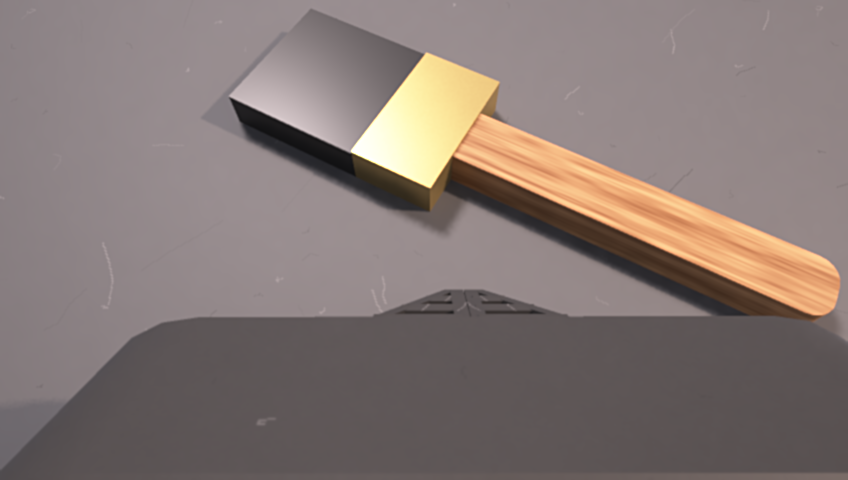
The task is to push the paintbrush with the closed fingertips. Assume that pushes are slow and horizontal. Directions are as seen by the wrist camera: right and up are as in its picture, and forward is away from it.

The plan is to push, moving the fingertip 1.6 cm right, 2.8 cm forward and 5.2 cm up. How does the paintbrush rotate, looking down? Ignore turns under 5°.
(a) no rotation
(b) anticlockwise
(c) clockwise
b

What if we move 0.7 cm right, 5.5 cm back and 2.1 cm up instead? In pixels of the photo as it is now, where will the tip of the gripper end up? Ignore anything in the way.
(525, 214)

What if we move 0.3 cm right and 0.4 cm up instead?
(475, 287)
